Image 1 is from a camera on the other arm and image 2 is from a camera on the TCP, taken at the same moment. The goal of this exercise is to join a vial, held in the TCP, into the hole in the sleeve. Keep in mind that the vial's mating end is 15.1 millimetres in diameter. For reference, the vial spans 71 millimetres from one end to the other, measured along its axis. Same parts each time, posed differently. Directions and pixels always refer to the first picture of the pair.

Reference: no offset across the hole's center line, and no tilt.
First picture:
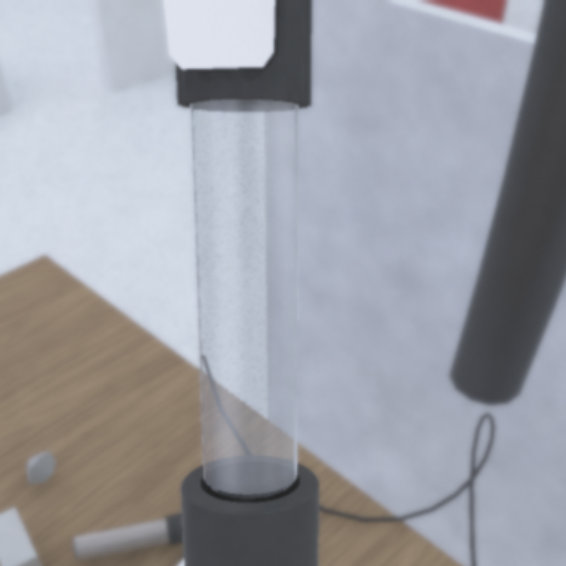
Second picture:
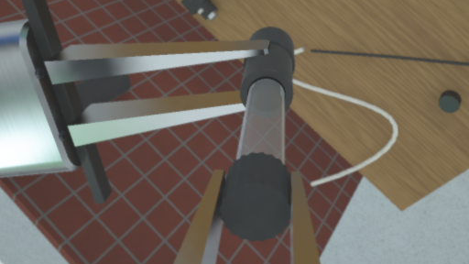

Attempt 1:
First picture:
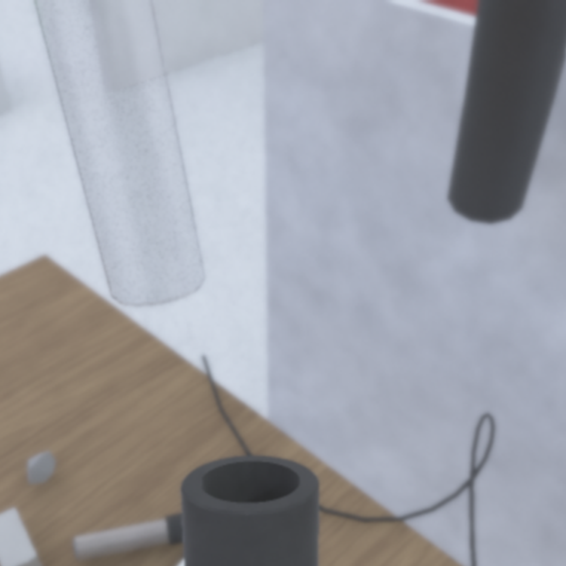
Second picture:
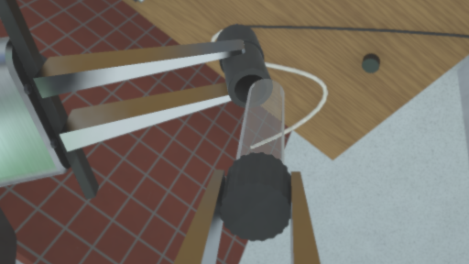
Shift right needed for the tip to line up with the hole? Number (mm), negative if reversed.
13.4
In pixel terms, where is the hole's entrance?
(250, 480)
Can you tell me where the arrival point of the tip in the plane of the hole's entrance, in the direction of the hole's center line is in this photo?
(168, 469)

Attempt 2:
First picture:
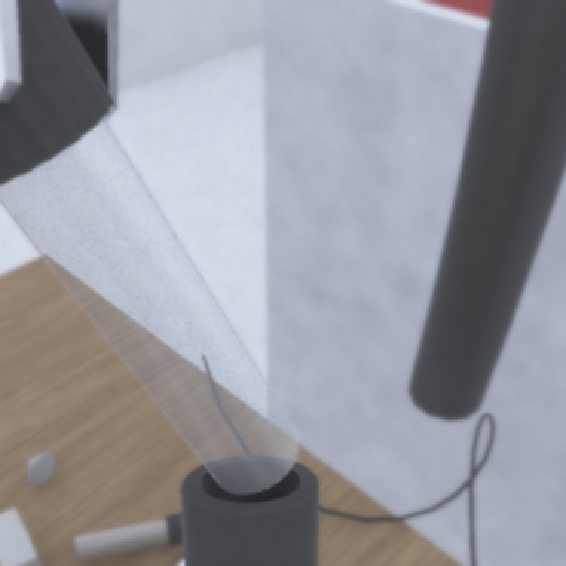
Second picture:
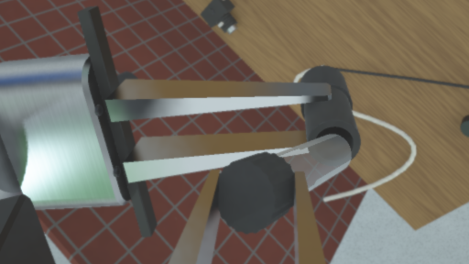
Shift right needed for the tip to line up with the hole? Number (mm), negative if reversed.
-1.5
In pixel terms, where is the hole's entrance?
(250, 480)
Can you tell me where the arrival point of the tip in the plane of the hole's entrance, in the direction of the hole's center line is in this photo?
(259, 481)

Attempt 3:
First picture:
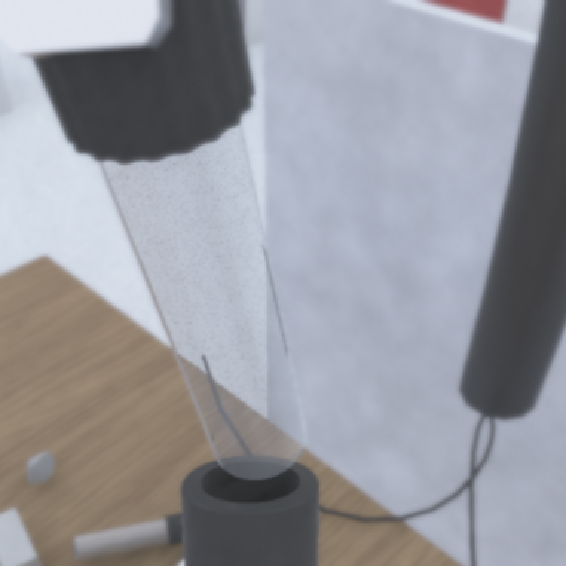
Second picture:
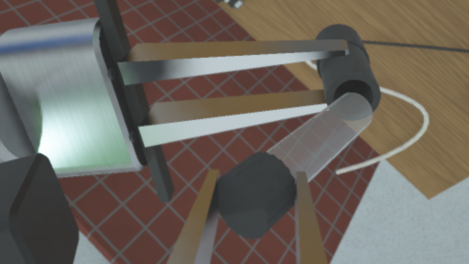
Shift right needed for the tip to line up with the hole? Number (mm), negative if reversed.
-1.8
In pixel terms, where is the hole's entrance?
(250, 480)
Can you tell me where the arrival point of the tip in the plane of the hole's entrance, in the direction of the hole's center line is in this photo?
(261, 481)

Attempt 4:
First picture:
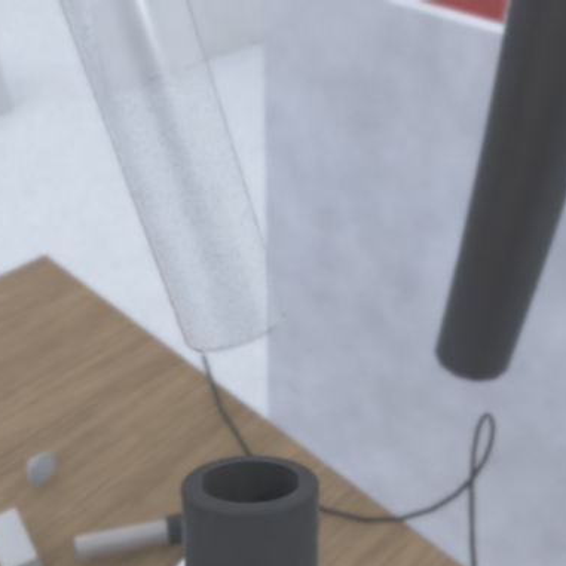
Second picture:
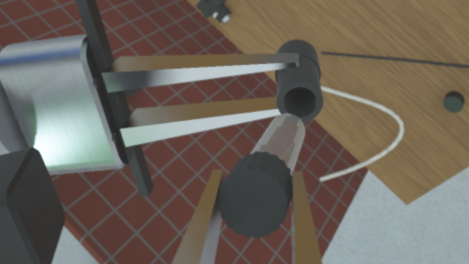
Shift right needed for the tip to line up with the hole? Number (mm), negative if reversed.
1.5
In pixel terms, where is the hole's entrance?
(250, 480)
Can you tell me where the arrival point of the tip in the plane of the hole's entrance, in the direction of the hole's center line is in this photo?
(241, 496)

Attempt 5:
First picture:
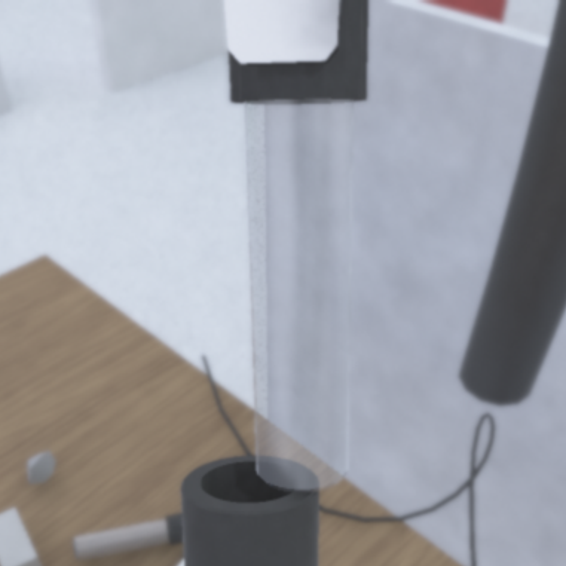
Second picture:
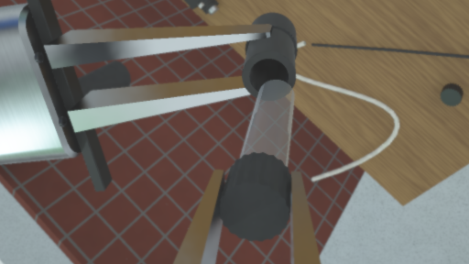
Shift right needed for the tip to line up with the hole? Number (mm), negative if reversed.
-8.5
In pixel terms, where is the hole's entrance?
(250, 480)
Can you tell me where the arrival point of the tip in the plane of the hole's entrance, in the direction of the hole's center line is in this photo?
(302, 475)
